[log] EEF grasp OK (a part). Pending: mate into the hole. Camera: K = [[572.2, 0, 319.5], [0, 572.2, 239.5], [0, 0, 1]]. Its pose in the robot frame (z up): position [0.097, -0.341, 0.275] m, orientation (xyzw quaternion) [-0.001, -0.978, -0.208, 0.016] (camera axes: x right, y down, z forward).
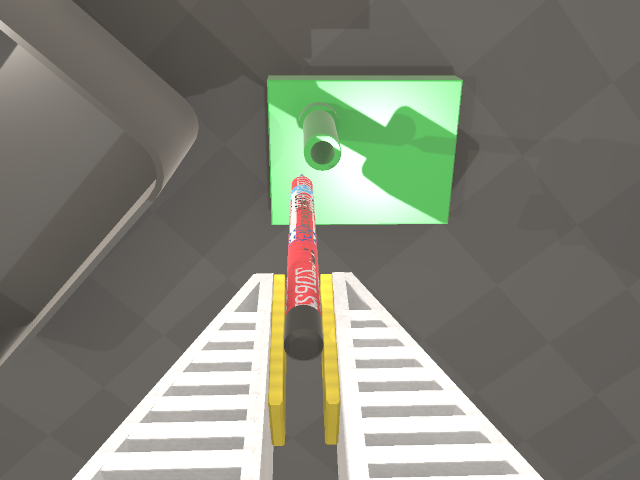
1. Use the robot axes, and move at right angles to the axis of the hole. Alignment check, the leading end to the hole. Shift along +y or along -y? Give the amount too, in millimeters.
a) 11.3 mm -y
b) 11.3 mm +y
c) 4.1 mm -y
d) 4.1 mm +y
c
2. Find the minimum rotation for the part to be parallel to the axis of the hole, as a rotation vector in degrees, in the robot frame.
[0, 0, 0]
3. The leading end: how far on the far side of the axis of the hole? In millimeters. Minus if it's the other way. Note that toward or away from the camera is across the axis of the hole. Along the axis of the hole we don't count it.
3.5
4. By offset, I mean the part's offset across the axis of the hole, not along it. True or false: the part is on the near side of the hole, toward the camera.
False
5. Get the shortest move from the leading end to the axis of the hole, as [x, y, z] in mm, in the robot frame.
[-7.8, -4.1, 0.0]
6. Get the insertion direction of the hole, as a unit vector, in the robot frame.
[0.00, 0.00, -1.00]
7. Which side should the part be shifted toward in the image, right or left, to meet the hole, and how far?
Right, 8.1 mm
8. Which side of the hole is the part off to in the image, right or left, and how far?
Left, 8.1 mm
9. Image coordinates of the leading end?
[301, 175]
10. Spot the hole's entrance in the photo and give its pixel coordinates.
[322, 152]
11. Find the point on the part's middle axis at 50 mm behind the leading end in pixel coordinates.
[302, 230]
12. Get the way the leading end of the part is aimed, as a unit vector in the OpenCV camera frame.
[-0.03, -0.41, 0.91]
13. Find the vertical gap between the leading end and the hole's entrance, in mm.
14.2 mm
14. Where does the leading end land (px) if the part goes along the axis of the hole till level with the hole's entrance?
[301, 163]
